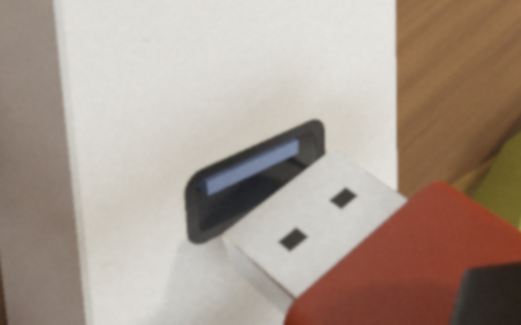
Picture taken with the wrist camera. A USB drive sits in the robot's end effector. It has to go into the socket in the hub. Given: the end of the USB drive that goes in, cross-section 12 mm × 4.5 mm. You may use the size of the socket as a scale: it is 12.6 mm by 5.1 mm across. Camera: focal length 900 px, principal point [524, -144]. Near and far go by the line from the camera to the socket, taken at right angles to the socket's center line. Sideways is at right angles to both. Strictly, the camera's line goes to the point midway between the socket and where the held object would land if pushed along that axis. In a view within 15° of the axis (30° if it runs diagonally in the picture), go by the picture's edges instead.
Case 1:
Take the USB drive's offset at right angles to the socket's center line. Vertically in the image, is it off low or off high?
Low
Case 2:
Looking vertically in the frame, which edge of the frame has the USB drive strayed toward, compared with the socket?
The bottom edge
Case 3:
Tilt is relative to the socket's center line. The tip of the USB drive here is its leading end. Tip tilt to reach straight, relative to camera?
2° away from the camera.
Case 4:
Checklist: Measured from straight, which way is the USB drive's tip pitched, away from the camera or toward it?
The tip is pitched 2° toward the camera.
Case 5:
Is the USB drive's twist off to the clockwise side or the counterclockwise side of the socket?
counterclockwise
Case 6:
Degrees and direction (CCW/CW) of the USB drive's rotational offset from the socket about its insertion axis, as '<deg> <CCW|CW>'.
15 CCW
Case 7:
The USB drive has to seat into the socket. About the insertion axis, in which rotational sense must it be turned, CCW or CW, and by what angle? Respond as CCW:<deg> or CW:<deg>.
CW:15
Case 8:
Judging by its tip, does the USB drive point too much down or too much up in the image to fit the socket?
up
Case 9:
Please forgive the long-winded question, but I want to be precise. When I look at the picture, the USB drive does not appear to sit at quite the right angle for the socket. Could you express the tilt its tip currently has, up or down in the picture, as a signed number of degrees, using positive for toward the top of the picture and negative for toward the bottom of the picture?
+2°
